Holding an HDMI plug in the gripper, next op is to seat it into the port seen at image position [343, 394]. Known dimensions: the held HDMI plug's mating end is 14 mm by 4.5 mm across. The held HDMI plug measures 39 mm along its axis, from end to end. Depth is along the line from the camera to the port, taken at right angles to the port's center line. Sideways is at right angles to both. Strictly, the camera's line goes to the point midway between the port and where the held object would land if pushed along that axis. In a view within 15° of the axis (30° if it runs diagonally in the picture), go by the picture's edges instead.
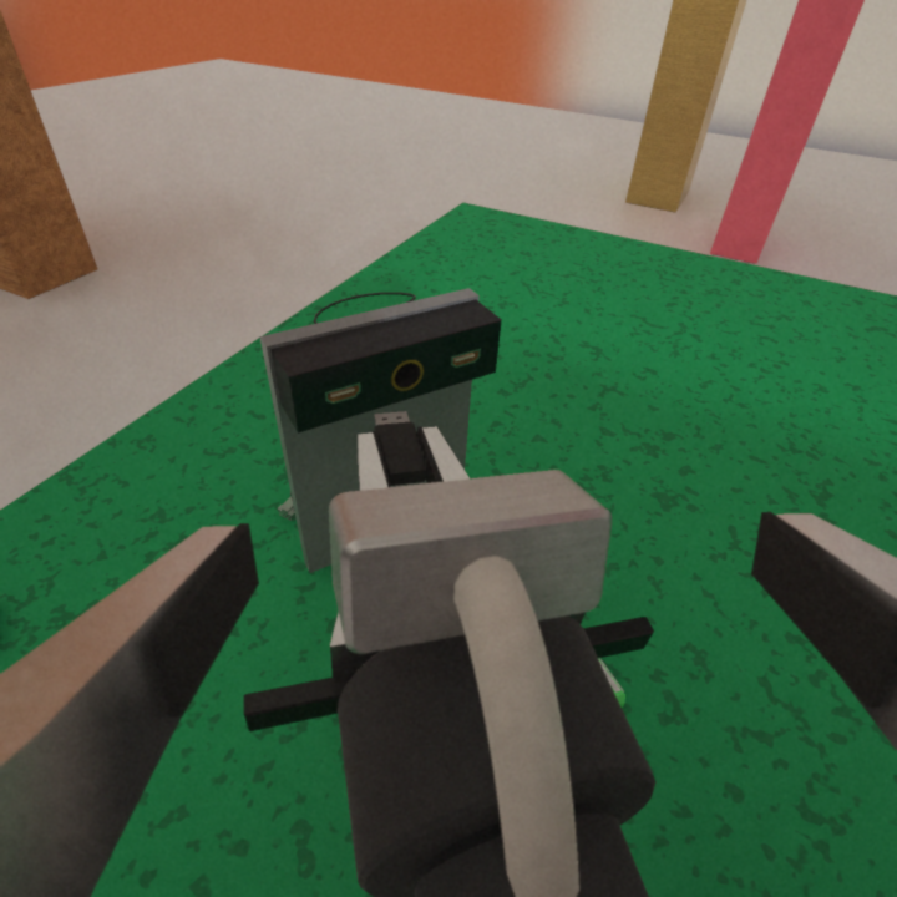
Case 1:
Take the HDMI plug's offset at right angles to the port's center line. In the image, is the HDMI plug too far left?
No
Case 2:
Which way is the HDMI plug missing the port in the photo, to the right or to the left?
It's missing it to the right.
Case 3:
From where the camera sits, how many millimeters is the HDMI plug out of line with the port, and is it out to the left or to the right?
10 mm, to the right
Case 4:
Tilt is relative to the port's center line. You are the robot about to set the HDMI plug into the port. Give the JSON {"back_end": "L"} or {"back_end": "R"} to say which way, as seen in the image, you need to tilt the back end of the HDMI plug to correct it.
{"back_end": "R"}
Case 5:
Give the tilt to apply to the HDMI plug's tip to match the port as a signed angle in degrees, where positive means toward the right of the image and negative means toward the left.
-14°
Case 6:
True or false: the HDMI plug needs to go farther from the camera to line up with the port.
False
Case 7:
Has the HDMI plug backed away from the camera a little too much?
Yes
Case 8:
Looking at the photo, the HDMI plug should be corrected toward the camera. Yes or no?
Yes
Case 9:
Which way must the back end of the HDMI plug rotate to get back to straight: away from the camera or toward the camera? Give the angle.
Away from the camera, 7°
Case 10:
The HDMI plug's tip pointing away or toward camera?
away
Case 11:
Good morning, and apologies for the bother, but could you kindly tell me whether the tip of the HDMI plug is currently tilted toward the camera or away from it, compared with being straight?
Away
